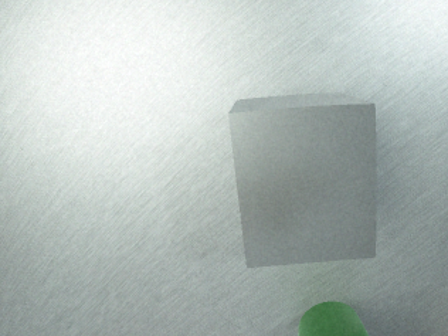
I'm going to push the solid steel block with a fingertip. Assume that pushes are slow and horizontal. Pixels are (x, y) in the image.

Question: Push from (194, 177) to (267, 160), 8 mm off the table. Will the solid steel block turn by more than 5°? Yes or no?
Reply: No
